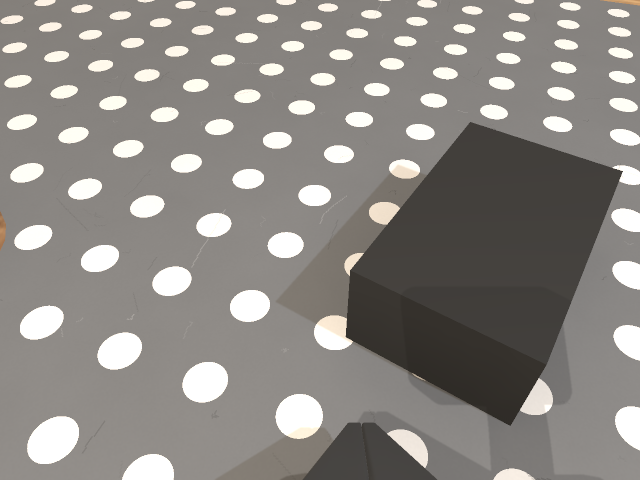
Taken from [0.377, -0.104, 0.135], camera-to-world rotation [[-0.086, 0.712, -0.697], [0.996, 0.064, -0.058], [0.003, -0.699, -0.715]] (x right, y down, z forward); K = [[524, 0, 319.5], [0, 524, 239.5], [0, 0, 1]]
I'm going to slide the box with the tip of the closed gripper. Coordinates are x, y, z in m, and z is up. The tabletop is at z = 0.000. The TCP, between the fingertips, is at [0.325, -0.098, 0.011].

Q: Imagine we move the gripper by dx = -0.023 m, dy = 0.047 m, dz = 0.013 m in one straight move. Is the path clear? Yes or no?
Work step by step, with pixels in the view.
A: Path of the gripper's tip: [360, 447] to [559, 350]
Height above the table: 0.011 m to 0.024 m
After 0.035 m, a finger hits the box at [507, 360].
Answer: No
